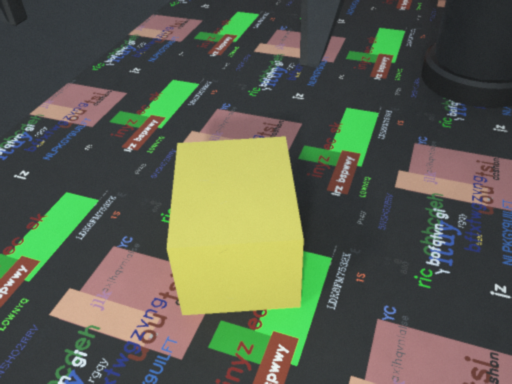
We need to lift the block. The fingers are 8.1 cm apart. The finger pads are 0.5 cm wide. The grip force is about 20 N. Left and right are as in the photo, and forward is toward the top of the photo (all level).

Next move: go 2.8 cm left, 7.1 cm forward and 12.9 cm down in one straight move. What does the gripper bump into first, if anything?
The block
